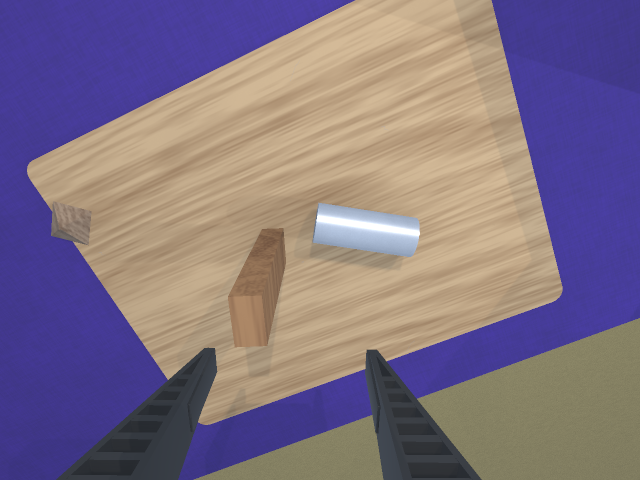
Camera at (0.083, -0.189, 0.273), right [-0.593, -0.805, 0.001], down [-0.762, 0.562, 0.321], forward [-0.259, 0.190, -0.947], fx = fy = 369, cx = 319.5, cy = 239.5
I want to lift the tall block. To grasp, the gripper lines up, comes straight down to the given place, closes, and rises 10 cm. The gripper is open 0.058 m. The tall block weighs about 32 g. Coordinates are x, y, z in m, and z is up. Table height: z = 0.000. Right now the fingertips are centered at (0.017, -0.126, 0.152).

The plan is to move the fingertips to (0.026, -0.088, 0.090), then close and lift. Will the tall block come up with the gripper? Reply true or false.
true
